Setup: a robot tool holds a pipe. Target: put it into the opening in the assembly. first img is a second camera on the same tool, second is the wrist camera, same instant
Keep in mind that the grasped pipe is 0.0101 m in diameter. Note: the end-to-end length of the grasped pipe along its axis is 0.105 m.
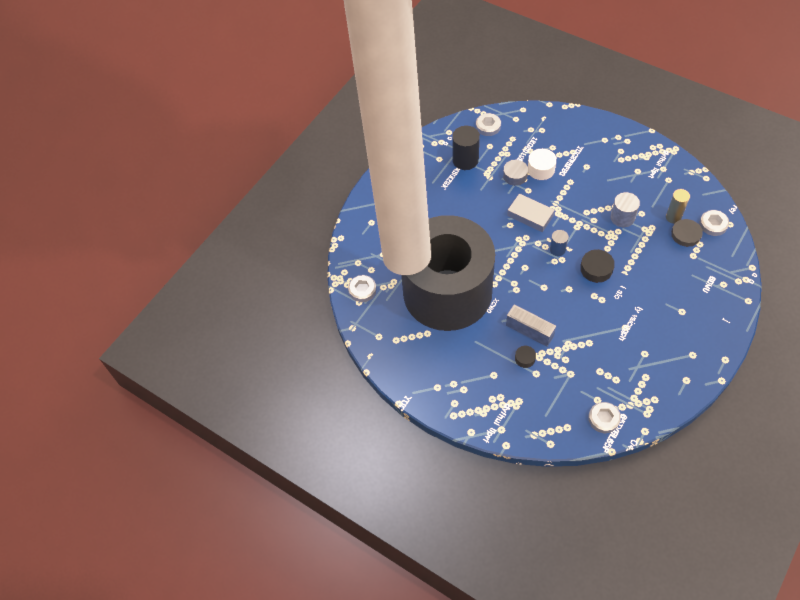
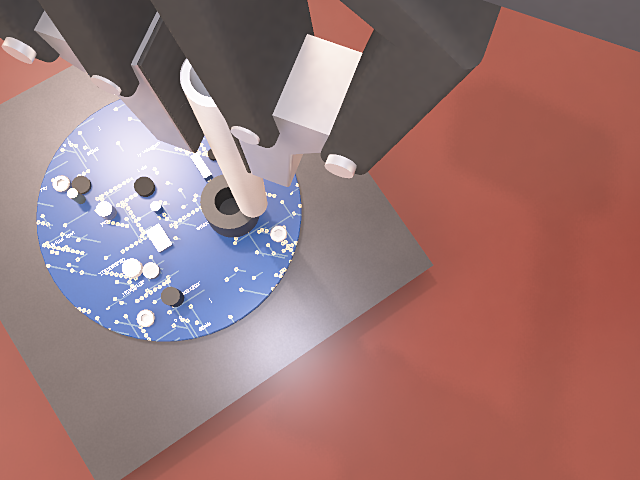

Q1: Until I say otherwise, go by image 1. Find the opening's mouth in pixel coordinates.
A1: (447, 253)
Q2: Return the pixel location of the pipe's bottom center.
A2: (406, 255)
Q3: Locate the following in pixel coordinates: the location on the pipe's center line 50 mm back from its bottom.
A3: (385, 66)
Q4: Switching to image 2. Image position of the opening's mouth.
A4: (229, 201)
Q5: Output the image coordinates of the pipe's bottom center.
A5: (252, 203)
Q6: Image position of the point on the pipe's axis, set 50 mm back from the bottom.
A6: (240, 166)
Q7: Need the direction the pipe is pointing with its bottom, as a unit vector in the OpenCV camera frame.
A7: [-0.07, 0.10, 0.99]
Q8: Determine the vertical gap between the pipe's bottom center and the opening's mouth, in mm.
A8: 3 mm
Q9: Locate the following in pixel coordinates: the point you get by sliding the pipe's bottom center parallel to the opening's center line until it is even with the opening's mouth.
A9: (253, 205)
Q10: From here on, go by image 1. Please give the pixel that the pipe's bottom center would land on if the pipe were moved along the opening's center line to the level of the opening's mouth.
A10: (407, 263)
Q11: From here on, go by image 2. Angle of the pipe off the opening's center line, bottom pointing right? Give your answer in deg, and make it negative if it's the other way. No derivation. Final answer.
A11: 1
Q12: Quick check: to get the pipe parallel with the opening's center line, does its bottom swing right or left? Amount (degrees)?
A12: Left, 1 deg
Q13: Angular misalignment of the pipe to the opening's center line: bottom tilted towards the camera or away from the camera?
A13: Away
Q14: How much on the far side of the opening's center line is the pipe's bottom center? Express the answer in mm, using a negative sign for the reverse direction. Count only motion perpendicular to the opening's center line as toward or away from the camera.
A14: -4
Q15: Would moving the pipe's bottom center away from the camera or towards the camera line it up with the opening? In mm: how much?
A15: Away, 4 mm
